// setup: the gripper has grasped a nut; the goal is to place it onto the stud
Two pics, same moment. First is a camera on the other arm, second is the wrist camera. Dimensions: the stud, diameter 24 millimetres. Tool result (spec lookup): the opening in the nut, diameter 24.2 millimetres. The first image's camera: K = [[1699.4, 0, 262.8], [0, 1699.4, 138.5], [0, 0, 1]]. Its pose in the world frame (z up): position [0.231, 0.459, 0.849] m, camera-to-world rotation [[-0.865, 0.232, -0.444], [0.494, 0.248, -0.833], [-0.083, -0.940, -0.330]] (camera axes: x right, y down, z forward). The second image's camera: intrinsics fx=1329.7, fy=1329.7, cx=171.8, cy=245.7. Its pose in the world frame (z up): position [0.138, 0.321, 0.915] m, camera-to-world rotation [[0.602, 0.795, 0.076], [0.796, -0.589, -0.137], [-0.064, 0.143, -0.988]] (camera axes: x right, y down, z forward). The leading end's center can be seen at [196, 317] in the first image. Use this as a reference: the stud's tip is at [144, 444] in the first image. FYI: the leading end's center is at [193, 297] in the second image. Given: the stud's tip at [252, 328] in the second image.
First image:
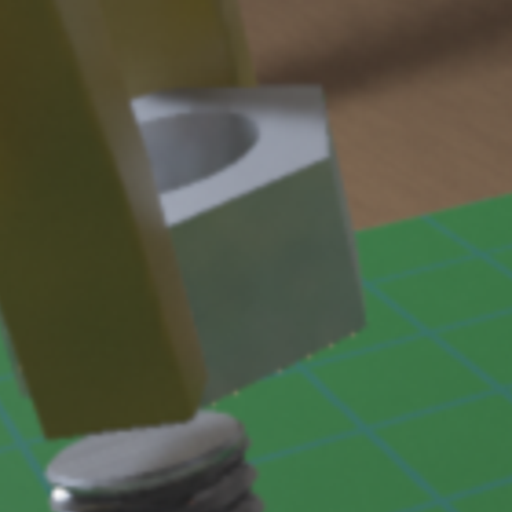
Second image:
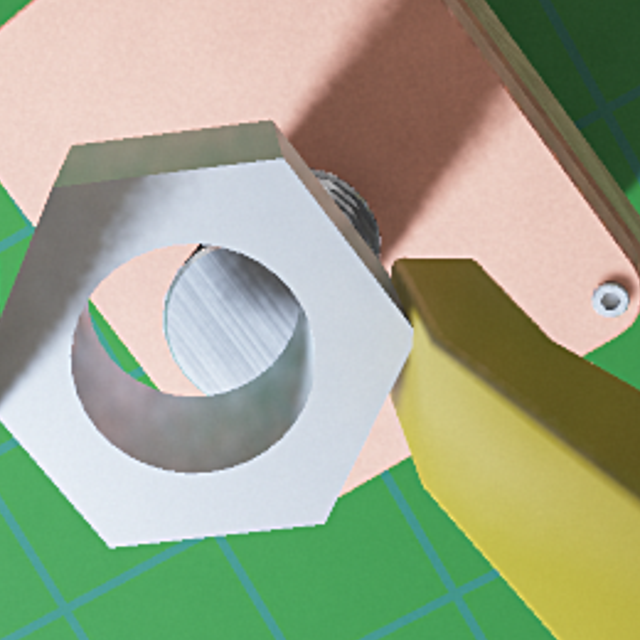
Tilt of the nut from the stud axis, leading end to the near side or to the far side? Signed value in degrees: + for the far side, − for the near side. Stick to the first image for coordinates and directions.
14

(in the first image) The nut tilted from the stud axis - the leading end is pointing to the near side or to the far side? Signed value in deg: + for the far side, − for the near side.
14

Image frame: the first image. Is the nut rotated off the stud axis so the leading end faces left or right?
right

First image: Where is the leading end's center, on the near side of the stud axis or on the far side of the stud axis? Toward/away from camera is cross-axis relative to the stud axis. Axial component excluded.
far side

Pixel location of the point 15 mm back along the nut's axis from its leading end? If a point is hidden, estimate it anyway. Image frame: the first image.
[165, 199]

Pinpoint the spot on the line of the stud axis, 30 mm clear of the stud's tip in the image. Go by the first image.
[87, 187]

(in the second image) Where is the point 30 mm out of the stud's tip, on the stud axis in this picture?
[192, 428]

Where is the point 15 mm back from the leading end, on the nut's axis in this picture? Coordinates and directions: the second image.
[193, 342]

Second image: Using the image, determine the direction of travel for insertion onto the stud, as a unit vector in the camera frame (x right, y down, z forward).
[0.26, -0.28, 0.92]

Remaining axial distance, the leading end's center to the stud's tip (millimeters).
12 mm

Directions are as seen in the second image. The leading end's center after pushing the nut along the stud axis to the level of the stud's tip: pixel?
[218, 264]

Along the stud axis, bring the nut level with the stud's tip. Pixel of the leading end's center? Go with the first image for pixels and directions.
[219, 422]
